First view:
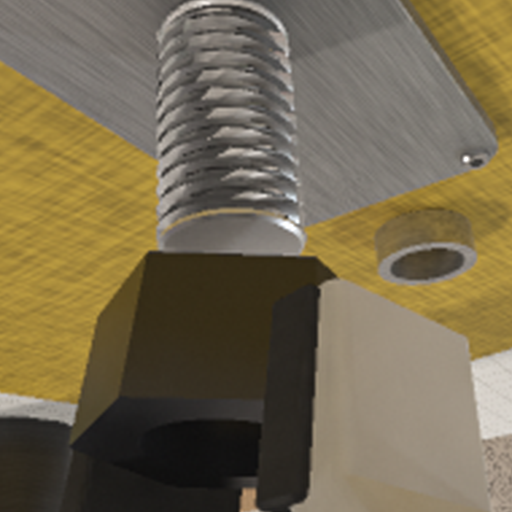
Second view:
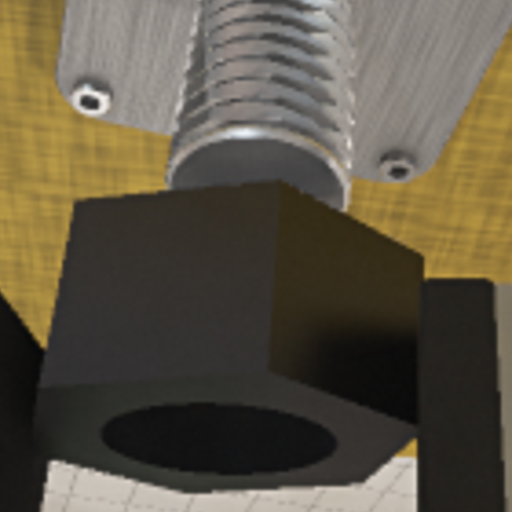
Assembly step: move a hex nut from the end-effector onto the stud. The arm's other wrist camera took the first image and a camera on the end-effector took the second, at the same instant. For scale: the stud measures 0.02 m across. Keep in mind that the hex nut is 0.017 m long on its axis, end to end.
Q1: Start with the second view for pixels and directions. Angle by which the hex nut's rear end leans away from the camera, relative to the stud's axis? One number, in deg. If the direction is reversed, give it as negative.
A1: 10

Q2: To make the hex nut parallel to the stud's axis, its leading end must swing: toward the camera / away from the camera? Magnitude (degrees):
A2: Away, 10°

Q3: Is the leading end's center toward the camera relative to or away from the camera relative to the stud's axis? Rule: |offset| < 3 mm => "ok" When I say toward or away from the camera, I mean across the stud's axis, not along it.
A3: ok

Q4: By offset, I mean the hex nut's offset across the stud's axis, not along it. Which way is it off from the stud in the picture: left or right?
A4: Left

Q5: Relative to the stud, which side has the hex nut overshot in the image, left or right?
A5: Left

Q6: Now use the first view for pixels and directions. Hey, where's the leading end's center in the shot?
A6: x=246, y=319

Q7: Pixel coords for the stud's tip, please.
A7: x=233, y=250

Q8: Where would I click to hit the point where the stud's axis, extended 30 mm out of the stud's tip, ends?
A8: x=242, y=482

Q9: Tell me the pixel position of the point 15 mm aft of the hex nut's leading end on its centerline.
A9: x=233, y=433

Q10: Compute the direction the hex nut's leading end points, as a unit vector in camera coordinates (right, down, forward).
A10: [0.00, -0.84, 0.54]

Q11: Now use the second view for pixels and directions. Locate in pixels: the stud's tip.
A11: x=257, y=195

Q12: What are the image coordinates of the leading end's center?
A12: x=236, y=269

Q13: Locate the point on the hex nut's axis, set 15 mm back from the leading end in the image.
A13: x=222, y=420

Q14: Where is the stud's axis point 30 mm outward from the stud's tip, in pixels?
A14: x=226, y=465

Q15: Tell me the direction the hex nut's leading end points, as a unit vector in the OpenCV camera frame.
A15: [0.00, -0.84, 0.54]

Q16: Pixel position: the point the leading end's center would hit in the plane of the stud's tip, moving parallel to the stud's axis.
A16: x=246, y=191

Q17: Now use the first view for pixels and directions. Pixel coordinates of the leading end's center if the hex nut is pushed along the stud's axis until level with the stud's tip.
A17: x=242, y=248

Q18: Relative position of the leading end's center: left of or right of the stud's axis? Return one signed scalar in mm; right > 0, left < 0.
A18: 1.3

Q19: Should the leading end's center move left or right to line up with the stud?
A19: Left
